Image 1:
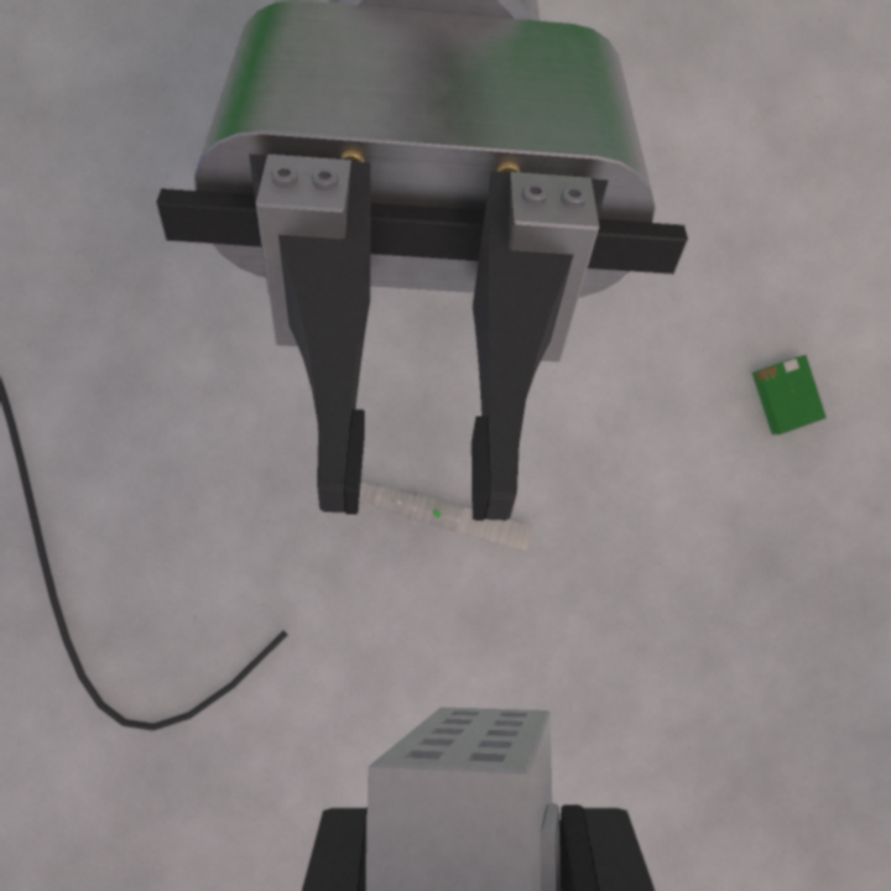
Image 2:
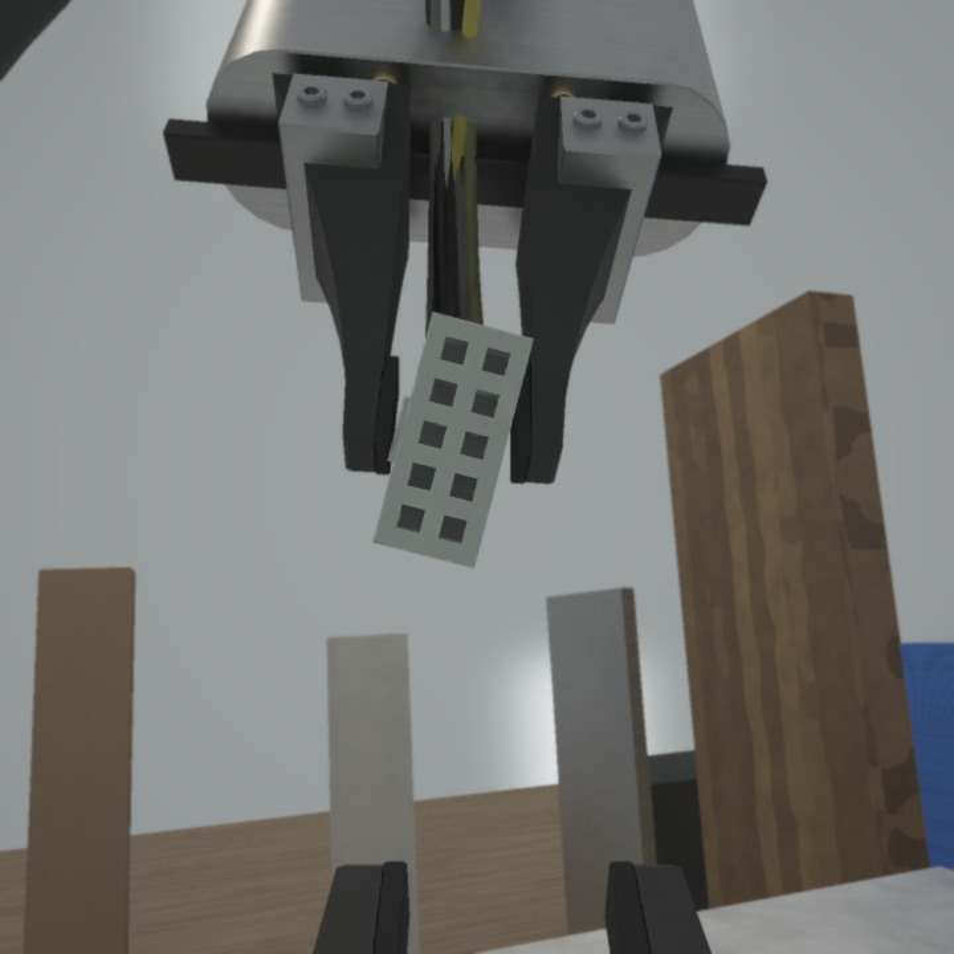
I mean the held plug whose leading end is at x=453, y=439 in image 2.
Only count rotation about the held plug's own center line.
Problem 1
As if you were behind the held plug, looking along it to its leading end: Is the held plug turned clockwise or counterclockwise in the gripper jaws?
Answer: counterclockwise
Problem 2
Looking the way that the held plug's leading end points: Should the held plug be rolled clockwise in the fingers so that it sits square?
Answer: yes
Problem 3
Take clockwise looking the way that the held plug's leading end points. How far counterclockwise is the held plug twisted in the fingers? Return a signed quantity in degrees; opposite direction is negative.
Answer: +11
